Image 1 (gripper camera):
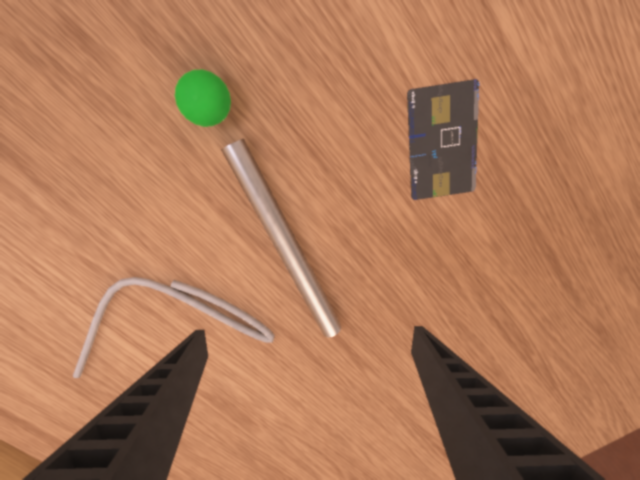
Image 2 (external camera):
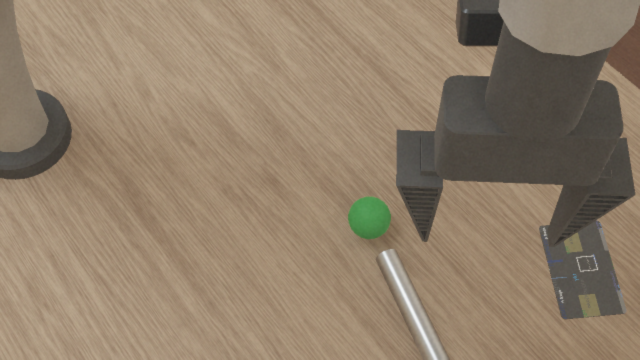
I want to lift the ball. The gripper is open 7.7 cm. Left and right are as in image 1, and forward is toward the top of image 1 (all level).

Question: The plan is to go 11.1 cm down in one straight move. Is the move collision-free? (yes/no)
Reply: yes
